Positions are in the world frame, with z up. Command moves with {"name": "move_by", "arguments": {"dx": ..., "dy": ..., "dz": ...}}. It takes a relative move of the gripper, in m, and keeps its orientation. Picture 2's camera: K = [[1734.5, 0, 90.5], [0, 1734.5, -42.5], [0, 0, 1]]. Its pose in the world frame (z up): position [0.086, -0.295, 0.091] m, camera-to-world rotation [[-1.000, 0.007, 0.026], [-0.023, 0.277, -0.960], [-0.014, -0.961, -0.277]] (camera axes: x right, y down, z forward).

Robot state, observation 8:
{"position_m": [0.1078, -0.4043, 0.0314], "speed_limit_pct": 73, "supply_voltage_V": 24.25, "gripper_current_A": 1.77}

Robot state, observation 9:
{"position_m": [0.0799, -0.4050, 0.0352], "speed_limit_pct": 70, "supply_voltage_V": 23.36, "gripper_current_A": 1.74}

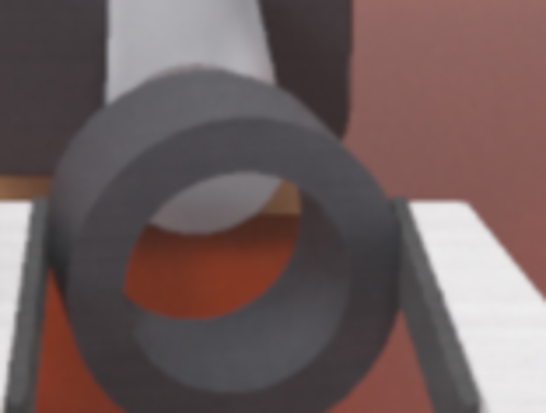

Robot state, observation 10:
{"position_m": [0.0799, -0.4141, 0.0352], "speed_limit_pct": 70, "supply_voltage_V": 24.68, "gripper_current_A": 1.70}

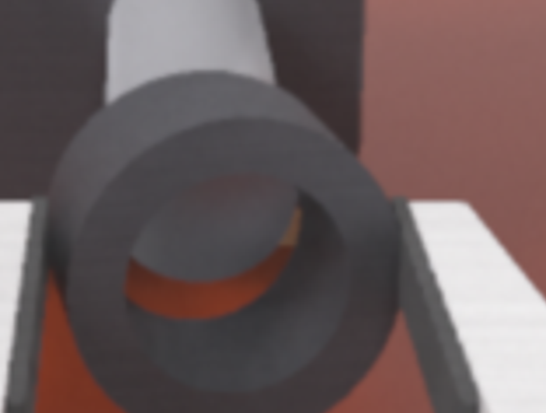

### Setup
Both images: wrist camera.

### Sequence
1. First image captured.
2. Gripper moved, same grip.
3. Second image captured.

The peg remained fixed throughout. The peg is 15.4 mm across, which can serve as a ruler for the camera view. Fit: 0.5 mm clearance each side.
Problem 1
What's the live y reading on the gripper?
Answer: -0.4141 m

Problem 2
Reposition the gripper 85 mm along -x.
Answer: {"name": "move_by", "arguments": {"dx": -0.0850, "dy": 0.0000, "dz": 0.0000}}

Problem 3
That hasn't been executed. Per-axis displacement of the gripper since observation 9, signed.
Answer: [0.0000, -0.0091, 0.0000]
